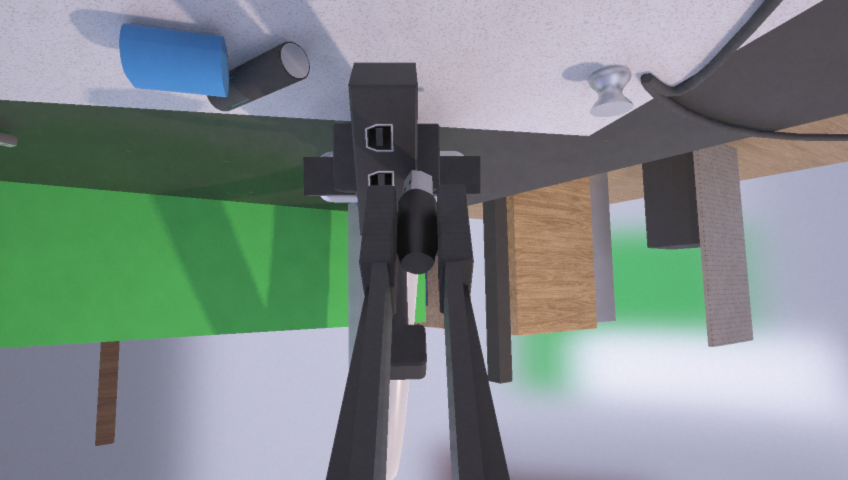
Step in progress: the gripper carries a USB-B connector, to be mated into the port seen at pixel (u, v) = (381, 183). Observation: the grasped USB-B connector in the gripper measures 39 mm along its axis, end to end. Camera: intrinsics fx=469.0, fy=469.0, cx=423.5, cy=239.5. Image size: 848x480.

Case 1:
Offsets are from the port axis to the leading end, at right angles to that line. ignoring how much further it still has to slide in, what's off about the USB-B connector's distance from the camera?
it's too close
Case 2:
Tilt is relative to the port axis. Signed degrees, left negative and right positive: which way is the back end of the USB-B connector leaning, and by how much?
-2°
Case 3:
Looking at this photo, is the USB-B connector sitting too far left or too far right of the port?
It's sitting too far right.
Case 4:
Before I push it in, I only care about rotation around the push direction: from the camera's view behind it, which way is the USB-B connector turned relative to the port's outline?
Clockwise
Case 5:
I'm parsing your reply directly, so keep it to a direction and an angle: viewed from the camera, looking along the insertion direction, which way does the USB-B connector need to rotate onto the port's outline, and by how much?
counterclockwise 30°
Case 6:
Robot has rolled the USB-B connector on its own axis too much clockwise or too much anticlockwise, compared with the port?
clockwise
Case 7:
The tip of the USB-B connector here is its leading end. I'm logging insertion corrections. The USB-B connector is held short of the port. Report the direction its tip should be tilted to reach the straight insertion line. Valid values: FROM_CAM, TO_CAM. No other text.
FROM_CAM
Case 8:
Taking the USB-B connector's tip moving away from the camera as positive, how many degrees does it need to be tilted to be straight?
9°
